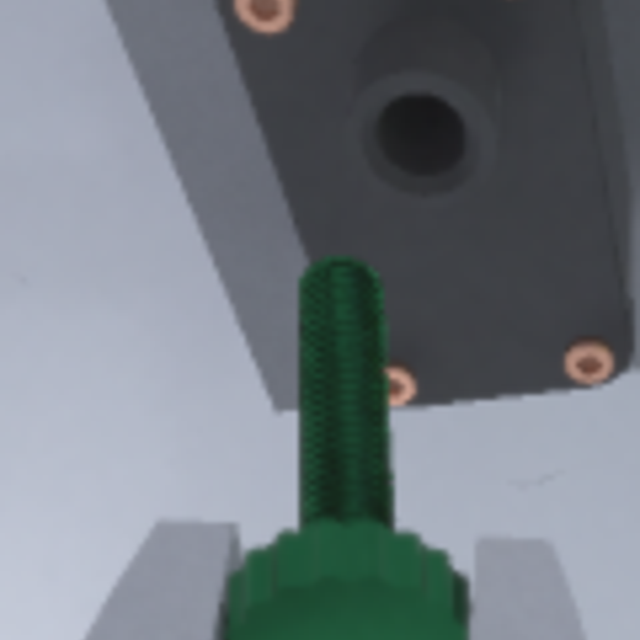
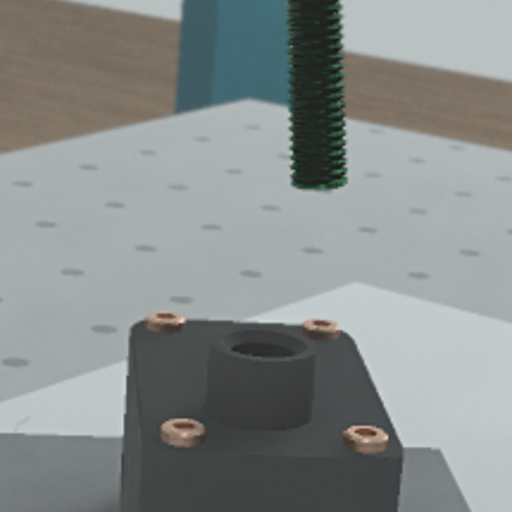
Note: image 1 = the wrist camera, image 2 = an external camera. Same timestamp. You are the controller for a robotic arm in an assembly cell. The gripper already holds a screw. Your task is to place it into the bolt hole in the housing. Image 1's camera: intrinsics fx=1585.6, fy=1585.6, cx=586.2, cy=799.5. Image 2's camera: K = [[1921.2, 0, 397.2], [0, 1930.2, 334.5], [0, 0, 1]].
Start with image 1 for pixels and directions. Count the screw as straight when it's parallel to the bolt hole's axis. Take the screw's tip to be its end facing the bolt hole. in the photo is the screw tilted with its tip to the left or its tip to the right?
left

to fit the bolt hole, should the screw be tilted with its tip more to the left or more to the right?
right
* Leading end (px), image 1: (341, 289)
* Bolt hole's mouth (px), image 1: (420, 143)
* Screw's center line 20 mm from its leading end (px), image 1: (345, 442)
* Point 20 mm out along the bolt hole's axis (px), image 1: (405, 270)
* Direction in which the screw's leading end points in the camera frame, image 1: [-0.10, -0.82, 0.56]
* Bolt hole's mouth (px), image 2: (263, 343)
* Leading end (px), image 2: (319, 184)
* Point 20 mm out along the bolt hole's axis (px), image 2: (275, 202)
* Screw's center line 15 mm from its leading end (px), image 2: (316, 73)
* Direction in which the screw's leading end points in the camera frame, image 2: [0.02, 0.96, 0.29]
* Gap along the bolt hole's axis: 23.1 mm
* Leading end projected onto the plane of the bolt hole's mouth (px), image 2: (304, 347)
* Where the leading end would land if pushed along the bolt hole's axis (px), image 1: (364, 141)
